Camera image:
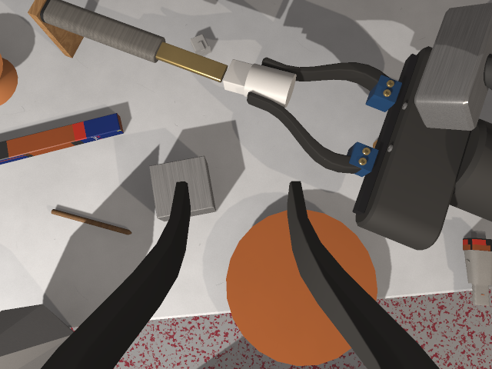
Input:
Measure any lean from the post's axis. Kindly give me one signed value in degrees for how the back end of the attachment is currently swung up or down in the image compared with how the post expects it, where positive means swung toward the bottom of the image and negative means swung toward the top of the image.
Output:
-5°

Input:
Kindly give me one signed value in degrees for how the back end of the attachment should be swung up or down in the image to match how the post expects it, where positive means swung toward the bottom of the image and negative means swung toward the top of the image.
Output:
+5°

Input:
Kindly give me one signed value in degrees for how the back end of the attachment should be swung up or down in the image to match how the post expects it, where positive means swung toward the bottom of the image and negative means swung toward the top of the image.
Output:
+5°

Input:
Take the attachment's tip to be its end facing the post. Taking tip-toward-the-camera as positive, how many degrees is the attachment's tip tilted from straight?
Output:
-5 degrees

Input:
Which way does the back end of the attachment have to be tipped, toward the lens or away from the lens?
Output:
Away from the lens
